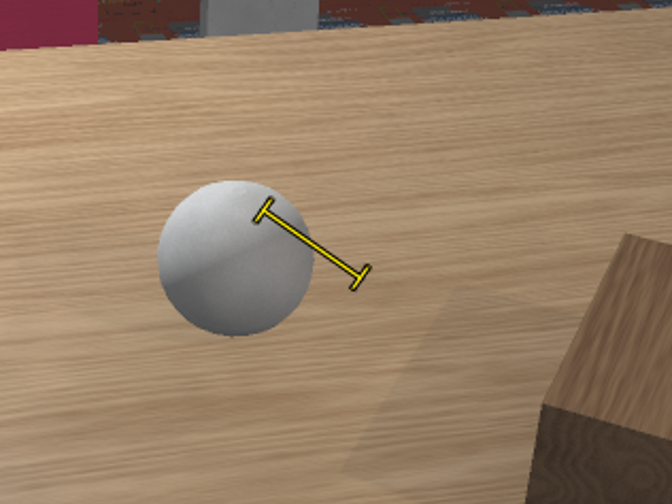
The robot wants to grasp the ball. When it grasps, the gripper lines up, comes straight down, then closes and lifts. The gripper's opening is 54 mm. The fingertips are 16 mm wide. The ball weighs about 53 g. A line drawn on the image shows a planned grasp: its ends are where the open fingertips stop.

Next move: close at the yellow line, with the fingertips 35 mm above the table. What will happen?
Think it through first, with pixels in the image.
Open fingertips: (263, 210) and (360, 277)
Way in: a finger hits the ball at (247, 182).
Answer: A finger hits the ball on the way in.
